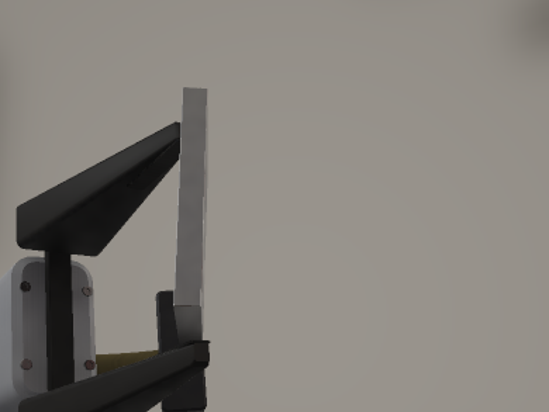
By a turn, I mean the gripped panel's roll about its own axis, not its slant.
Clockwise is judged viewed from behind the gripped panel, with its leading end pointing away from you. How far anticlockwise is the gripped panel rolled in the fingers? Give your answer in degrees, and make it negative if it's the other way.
+6
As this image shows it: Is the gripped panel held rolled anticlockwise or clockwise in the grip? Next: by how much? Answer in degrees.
Clockwise, 6°
